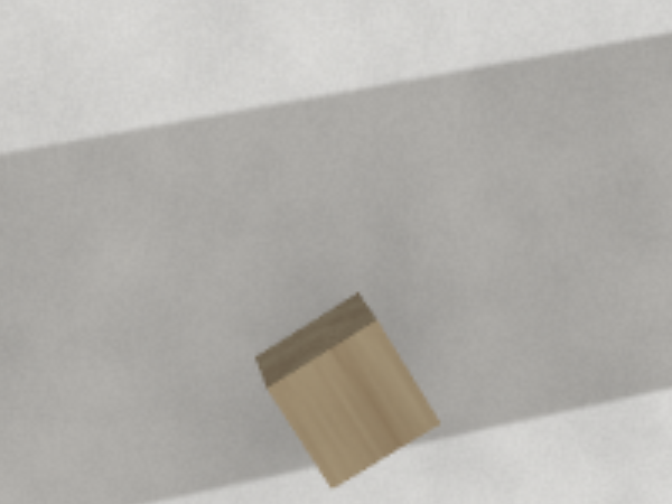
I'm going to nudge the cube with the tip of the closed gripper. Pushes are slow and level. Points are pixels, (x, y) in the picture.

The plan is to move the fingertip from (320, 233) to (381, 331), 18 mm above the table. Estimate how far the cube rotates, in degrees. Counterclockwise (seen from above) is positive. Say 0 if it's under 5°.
-31
